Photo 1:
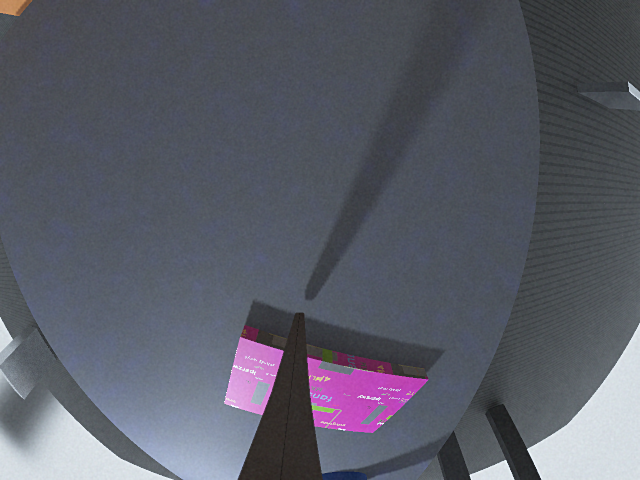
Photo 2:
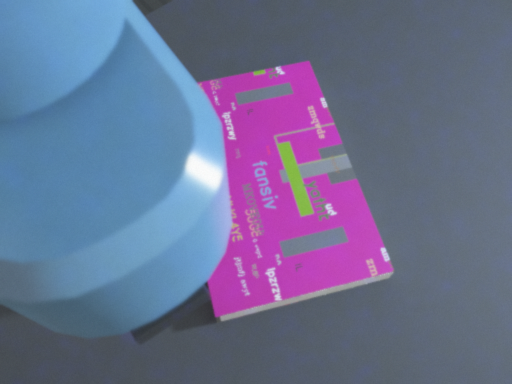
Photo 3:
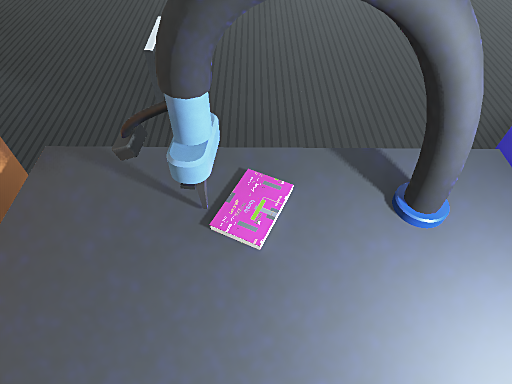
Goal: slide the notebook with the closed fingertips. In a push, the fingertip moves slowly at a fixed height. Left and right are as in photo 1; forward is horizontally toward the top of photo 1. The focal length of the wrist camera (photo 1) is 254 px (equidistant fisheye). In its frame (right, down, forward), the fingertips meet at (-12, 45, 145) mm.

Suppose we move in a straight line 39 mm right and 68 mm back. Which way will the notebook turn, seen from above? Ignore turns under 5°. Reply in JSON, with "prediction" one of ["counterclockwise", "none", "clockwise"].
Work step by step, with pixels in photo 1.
The push goes from (300, 316) to (355, 383).
In photo 1, it goes mostly down.
The center of mass is at (321, 394).
The push's line passes right of the center of mass.
Pushing down, right of the center of mass, turns it clockwise.
Answer: {"prediction": "clockwise"}
